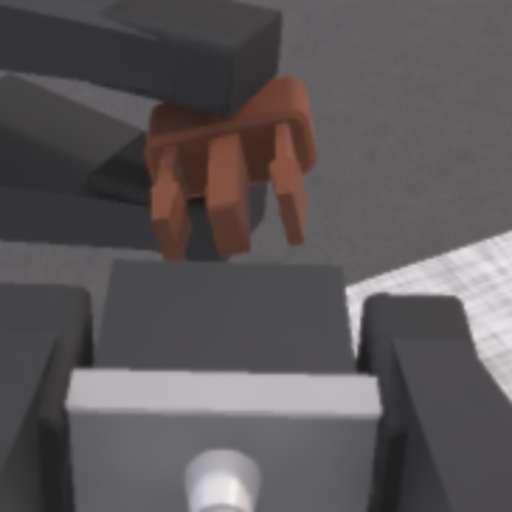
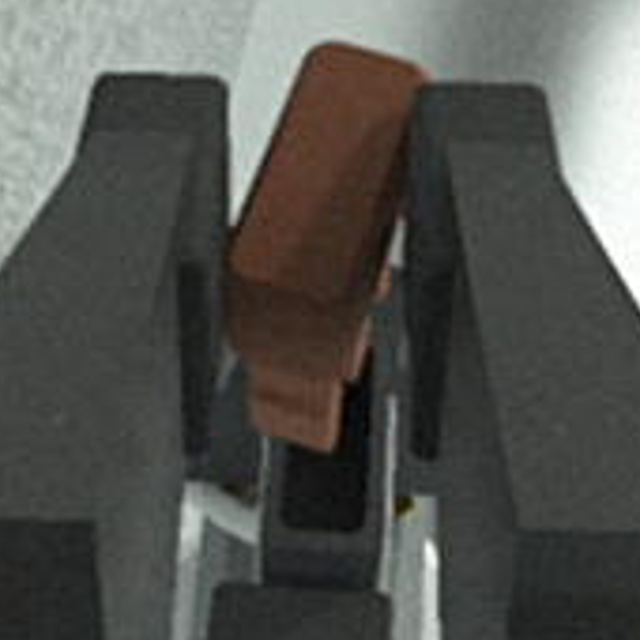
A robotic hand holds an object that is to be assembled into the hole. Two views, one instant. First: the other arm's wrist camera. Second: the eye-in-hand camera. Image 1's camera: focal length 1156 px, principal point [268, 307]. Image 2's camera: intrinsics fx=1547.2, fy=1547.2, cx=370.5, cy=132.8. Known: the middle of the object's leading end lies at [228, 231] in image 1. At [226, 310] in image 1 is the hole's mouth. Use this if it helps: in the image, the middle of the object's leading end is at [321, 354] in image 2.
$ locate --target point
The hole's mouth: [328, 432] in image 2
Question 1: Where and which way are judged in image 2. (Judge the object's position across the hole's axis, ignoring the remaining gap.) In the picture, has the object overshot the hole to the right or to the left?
It has overshot to the left.
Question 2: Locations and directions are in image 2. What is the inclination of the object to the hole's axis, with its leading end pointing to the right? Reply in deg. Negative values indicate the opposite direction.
0.0
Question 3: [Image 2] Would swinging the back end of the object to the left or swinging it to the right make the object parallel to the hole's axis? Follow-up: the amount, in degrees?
0.0 degrees
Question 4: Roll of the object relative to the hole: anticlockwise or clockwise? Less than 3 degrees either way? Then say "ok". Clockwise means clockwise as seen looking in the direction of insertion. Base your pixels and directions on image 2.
clockwise
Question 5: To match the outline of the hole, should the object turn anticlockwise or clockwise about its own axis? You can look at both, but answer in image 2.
anticlockwise
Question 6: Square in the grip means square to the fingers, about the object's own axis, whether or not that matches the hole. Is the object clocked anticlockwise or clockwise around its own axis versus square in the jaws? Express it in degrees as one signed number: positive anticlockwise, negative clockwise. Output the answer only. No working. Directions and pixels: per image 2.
-17.1
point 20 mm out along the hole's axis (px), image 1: [229, 225]
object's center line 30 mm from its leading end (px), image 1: [231, 133]
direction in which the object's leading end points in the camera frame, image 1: [0.02, 0.55, -0.83]
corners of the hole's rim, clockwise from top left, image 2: [293, 336], [376, 342], [366, 535], [277, 529]
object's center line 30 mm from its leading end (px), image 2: [327, 199]
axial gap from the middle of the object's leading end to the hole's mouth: 20.2 mm
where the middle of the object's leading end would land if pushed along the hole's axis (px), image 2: [318, 432]
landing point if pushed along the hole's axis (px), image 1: [226, 318]
